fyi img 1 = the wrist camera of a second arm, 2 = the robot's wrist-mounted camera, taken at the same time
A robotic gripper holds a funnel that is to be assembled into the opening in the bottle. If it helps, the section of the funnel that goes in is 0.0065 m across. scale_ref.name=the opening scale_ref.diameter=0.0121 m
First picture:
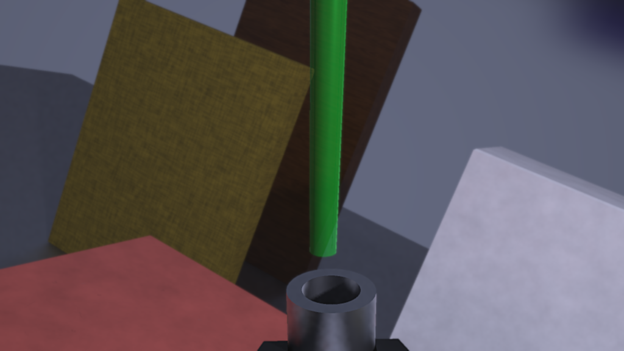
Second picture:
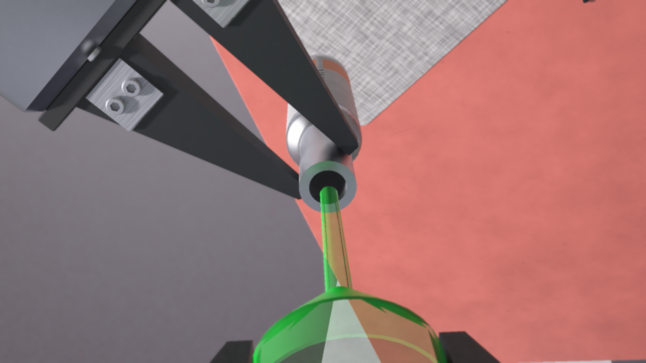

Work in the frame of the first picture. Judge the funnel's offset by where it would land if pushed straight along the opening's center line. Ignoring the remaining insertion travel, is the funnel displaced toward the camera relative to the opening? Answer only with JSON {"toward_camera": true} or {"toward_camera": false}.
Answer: {"toward_camera": true}

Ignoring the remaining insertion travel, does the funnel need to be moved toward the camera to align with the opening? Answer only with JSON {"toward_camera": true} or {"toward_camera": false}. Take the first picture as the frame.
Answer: {"toward_camera": false}

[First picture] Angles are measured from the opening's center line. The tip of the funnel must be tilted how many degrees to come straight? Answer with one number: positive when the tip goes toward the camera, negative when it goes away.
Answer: -3°

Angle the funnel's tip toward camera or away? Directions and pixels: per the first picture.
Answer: away

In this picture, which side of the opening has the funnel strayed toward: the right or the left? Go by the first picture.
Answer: It has strayed toward the left.
